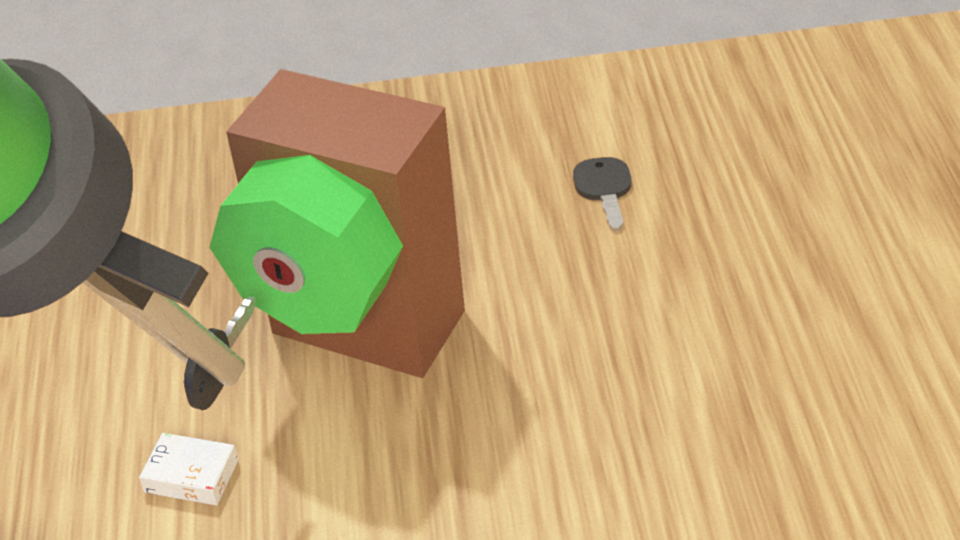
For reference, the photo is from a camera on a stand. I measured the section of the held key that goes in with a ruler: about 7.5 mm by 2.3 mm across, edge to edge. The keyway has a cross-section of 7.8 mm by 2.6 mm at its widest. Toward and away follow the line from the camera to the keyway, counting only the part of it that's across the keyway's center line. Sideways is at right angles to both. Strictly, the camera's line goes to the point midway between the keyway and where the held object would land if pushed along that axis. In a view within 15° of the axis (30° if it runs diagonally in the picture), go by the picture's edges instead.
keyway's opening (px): (278, 271)
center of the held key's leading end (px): (252, 299)
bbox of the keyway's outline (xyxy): [273, 262, 282, 280]
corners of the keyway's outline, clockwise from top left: (273, 262), (279, 264), (282, 280), (276, 278)
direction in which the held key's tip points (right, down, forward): [0.33, -0.67, 0.66]
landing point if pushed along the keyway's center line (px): (277, 266)
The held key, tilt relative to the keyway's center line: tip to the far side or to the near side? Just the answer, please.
far side
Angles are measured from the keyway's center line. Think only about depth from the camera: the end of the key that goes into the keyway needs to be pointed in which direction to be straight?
Toward the camera
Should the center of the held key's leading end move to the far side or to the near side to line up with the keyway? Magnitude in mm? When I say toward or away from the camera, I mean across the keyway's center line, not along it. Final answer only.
2.4 mm to the far side
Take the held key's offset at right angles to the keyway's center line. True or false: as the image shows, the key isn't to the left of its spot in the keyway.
False
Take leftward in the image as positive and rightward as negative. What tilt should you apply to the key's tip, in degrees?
-4°
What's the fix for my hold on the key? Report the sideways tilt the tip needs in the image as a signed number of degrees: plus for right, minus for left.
4°
